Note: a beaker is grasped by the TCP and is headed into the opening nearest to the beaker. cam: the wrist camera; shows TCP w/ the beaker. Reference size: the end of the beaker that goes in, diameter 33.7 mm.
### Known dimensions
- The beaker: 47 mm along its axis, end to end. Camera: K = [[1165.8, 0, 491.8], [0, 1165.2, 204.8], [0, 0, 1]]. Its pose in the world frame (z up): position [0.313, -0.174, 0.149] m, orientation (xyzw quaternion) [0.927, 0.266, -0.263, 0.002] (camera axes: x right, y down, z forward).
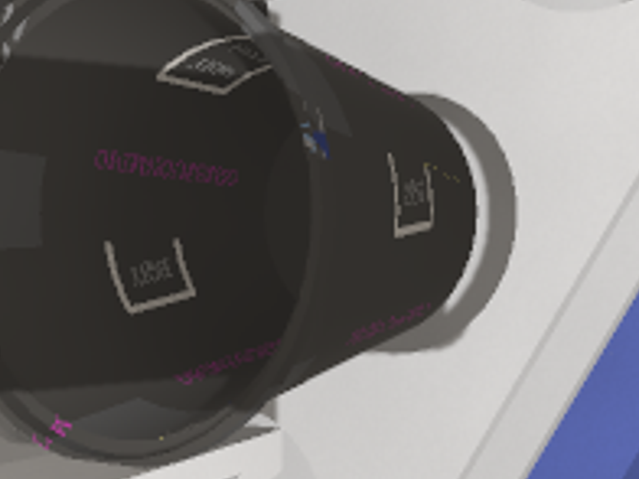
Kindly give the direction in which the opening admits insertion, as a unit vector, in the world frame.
[0.00, 0.00, -1.00]

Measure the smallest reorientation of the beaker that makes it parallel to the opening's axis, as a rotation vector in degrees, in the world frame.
[-5, -7, 0]

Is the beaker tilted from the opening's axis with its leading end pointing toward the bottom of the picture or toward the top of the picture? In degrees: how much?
7° up

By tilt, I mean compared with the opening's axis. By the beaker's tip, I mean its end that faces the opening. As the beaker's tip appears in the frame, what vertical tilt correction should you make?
Tip tilted down

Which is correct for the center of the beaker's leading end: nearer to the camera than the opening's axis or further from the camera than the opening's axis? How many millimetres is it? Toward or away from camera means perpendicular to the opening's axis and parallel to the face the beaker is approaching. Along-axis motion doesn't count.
0 mm

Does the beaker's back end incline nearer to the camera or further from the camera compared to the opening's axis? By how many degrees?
5° nearer

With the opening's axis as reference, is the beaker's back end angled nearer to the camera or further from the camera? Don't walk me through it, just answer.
Nearer

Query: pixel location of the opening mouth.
(401, 221)

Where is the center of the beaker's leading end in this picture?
(365, 213)

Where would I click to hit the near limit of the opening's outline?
(513, 246)

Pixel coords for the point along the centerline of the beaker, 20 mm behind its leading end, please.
(274, 212)

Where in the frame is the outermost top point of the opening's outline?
(430, 94)

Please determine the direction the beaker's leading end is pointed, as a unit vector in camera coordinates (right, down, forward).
[0.44, 0.01, 0.90]

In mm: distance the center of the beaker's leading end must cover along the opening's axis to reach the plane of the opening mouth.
9 mm

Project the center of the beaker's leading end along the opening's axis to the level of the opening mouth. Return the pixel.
(402, 221)
